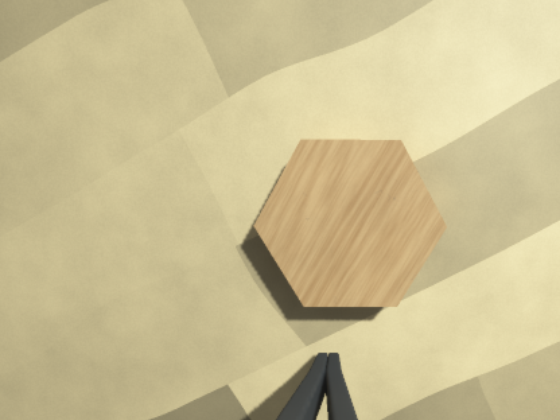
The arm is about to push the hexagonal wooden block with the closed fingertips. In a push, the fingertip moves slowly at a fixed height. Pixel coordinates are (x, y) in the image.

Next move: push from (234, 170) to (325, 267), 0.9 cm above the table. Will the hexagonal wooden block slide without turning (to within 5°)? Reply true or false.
false
